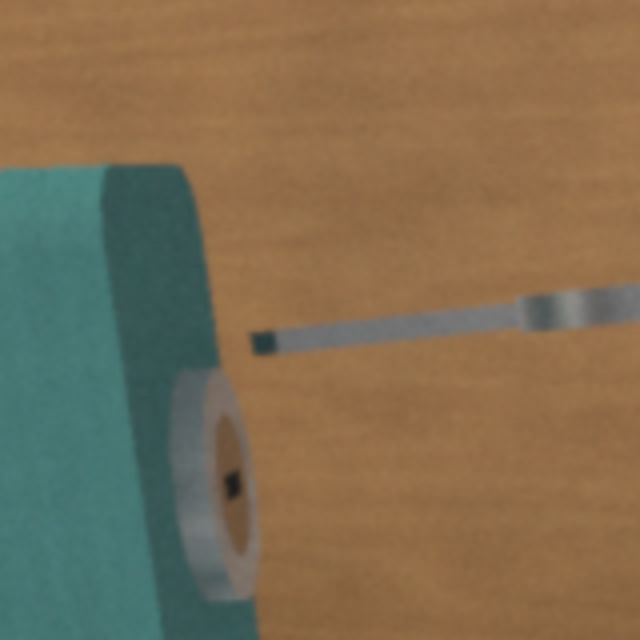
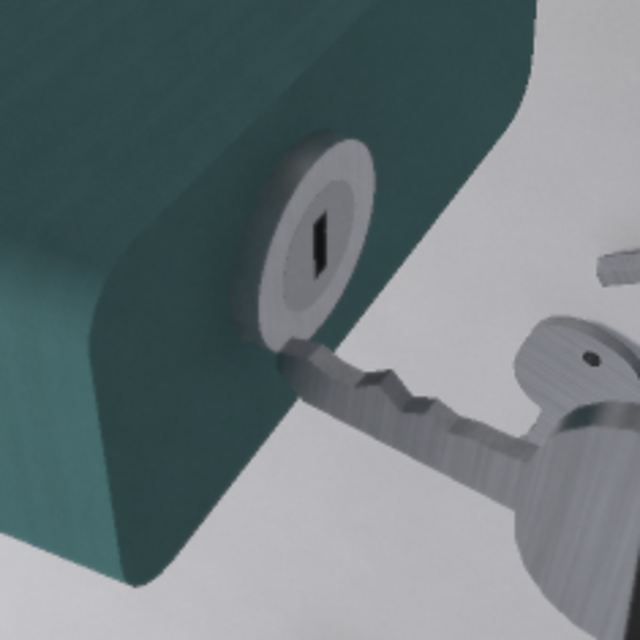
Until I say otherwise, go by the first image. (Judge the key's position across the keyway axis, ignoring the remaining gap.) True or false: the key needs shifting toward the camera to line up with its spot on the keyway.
False

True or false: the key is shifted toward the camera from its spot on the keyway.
True

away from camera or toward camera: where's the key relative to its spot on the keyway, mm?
toward camera, 1.6 mm

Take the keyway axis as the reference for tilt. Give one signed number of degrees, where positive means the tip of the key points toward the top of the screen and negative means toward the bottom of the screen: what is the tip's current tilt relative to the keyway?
-3

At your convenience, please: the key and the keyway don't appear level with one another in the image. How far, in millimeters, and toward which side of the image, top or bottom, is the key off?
Toward the top, 12.3 mm

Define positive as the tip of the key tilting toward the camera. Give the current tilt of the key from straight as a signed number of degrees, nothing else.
-6

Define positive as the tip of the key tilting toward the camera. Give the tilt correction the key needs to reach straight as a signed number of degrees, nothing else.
6

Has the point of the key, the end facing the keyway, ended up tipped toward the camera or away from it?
Away from it
